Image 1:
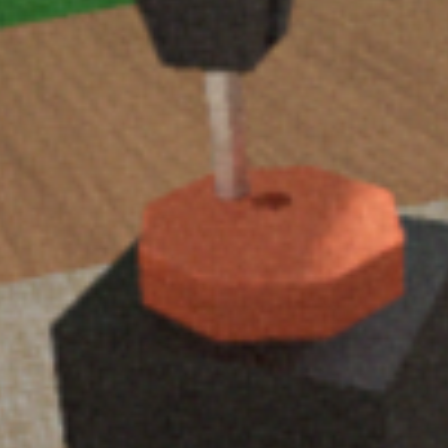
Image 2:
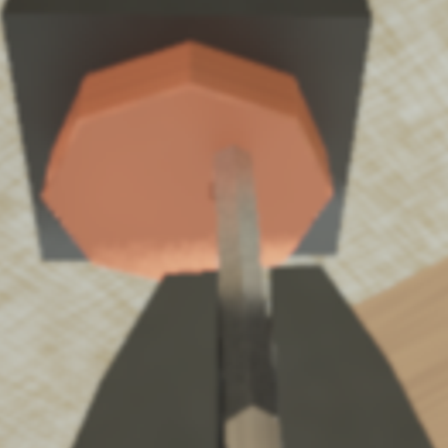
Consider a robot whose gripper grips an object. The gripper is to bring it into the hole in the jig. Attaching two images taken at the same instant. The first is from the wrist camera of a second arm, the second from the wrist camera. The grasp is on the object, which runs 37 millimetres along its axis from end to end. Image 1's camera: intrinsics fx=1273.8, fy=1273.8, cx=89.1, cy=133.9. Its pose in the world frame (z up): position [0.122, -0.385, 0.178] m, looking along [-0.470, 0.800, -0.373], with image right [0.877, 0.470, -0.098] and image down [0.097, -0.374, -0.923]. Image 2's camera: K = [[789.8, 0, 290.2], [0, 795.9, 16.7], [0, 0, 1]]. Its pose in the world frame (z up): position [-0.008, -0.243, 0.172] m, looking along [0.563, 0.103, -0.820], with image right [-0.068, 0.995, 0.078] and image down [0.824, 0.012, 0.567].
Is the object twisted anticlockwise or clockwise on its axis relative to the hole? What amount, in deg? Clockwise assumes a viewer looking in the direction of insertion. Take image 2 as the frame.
Unclear from this view: somewhere between 14° clockwise and 13° anticlockwise. I'd look again from closer, or from another side.

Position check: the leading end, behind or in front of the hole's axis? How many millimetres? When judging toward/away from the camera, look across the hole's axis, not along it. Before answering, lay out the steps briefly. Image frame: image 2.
Image 2: leading end at [232, 159], hole at [231, 190]
Image 1: leading end at [233, 194], hole at [271, 200]
Let g be the gap along the axis, d the offset away from image 2's camera, and s the offset to the right in image 2
s ≈ 0.2 mm
In image 2 it looks -3.6 mm out along the axis: 0.73 g + 0.68 d = -3.6
In image 1 it looks 1.1 mm out along the axis: 0.9 g - 0.14 d + 0.41 s = 1.1
Solving: g = 0.3 mm, d = -5.6 mm
So: 5.6 mm in front
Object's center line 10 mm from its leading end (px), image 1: [227, 125]
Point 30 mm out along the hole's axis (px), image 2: [237, 435]
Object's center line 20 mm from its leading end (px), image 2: [242, 301]
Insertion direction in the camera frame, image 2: [-0.08, -0.57, 0.82]
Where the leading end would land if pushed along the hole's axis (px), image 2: [232, 157]
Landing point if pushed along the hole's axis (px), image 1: [233, 195]
